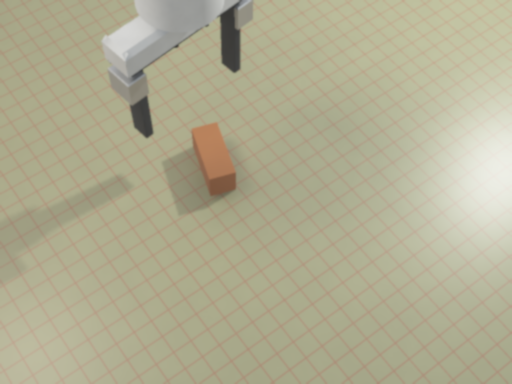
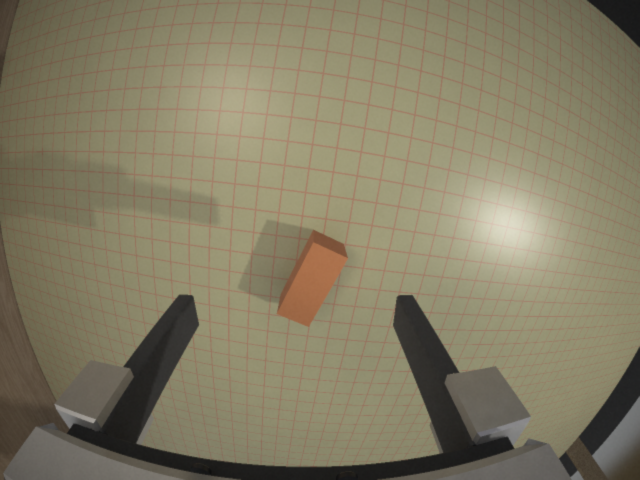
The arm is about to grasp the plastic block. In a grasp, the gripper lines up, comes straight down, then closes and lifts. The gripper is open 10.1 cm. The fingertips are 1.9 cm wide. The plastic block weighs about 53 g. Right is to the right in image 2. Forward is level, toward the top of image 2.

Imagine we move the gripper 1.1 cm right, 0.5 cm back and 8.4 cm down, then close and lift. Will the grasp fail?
No.

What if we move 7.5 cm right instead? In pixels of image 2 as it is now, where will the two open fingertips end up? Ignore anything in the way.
(342, 312) and (513, 300)

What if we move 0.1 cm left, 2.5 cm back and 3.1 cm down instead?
(218, 319) and (376, 320)

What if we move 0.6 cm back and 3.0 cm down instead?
(214, 294) and (381, 294)

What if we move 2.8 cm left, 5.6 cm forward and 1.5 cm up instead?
(115, 211) and (346, 205)

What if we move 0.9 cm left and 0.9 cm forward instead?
(177, 293) and (377, 295)

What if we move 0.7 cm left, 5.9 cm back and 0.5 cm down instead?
(207, 383) and (368, 387)

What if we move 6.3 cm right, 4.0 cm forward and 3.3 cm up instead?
(320, 263) and (552, 256)
